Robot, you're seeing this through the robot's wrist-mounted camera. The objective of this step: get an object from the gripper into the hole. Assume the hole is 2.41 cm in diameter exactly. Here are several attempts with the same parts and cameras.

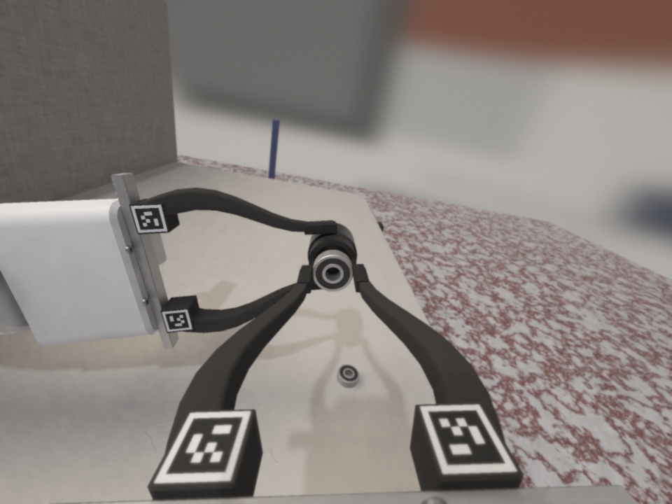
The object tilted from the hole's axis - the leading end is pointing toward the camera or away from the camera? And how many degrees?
0 degrees
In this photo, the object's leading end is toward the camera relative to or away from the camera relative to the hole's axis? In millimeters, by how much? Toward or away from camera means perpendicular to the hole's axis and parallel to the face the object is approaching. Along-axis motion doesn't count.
0.0 mm
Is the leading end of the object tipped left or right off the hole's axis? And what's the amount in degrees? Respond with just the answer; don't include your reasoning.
0 degrees
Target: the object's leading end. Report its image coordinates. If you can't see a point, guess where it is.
(332, 267)
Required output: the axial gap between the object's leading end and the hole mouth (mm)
8.0 mm

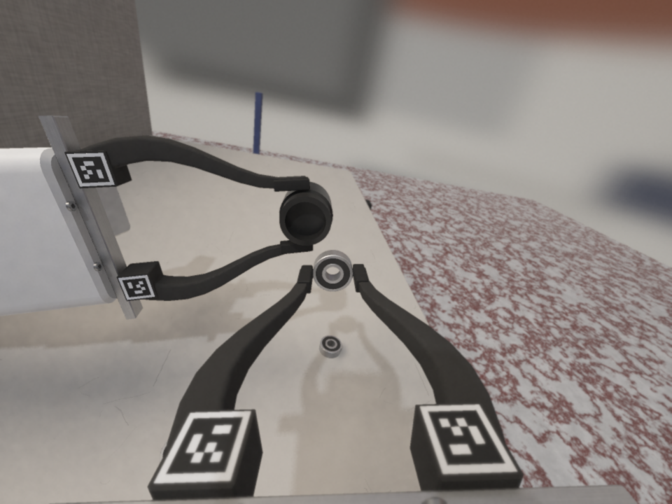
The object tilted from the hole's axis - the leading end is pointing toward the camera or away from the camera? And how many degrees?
away, 4 degrees
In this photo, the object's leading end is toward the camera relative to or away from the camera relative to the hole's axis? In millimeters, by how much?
away, 27.1 mm
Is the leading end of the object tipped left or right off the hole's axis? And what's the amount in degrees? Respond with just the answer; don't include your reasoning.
right, 2 degrees
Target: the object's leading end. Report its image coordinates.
(332, 267)
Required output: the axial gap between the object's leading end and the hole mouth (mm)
7.4 mm

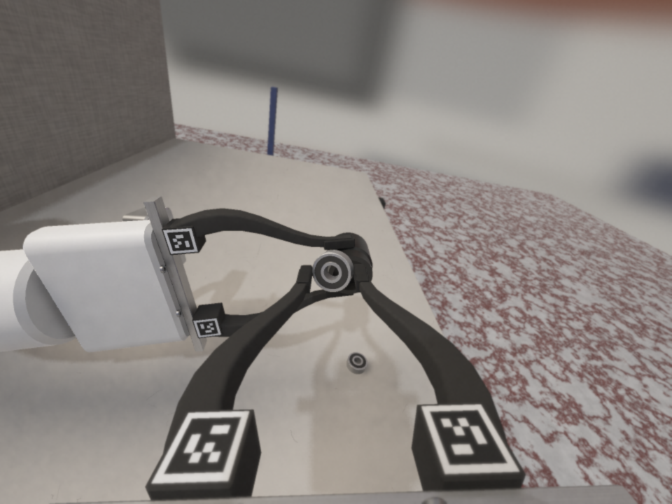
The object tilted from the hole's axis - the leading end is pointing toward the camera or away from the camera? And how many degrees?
away, 17 degrees
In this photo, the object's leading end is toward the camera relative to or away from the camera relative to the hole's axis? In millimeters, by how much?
toward, 14.9 mm
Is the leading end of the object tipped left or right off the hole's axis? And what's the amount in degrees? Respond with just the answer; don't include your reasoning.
right, 12 degrees
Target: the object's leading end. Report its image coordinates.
(334, 269)
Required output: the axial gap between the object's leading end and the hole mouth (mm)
14.1 mm

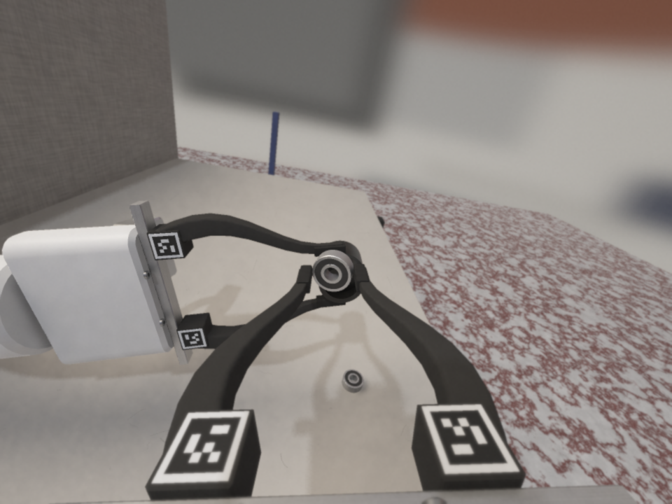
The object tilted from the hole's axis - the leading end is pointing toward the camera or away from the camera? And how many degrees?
0 degrees
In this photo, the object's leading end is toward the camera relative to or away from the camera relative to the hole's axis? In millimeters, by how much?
toward, 16.0 mm
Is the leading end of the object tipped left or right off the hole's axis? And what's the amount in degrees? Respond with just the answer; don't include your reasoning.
right, 14 degrees
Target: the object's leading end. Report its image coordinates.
(334, 267)
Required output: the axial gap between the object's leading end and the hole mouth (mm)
8.0 mm

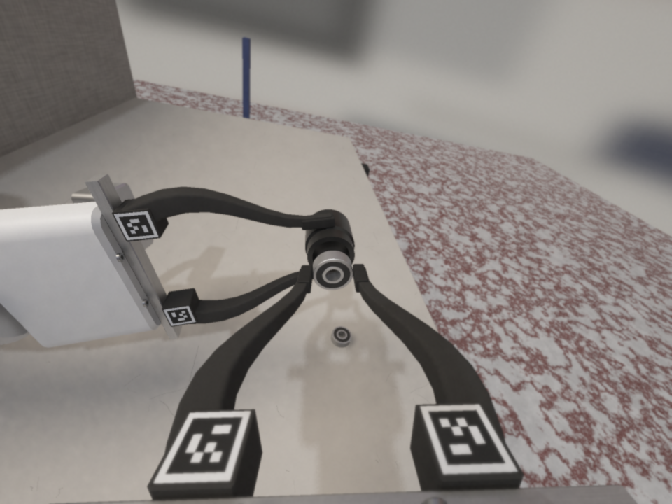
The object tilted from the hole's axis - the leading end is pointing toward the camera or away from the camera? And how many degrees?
0 degrees
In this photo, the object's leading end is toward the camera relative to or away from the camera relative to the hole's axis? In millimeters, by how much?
toward, 0.2 mm
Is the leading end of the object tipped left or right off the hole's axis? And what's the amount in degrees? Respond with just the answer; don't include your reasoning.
0 degrees
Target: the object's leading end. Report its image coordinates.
(332, 266)
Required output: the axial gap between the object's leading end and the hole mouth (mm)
10.3 mm

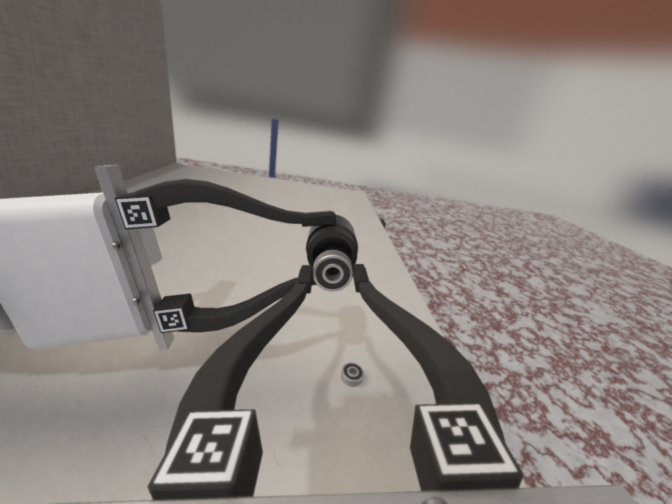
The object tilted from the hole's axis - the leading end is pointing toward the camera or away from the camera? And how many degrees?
0 degrees
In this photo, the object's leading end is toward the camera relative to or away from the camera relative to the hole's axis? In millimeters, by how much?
away, 7.7 mm
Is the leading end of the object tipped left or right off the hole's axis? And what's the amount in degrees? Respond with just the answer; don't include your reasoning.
0 degrees
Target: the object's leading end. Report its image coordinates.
(332, 267)
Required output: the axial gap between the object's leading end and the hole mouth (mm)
1.3 mm

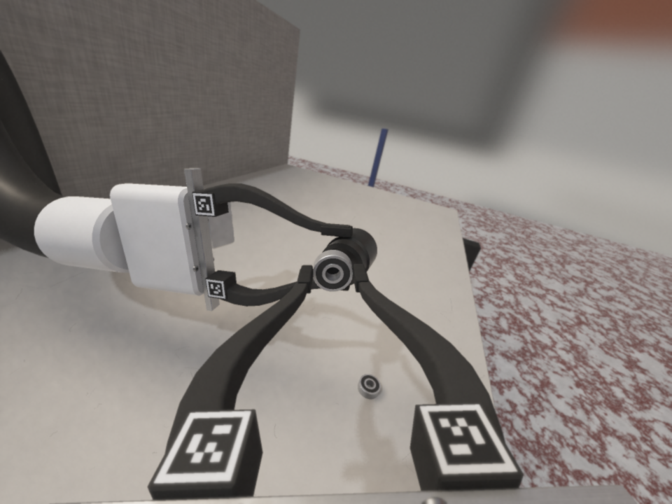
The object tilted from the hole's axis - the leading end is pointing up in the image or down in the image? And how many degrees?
up, 2 degrees
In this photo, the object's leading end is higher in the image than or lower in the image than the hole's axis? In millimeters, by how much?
higher, 4.0 mm
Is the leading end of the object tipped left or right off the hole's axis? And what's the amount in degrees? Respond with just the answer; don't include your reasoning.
left, 22 degrees
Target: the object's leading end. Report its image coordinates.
(332, 267)
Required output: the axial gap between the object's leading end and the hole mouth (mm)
15.1 mm
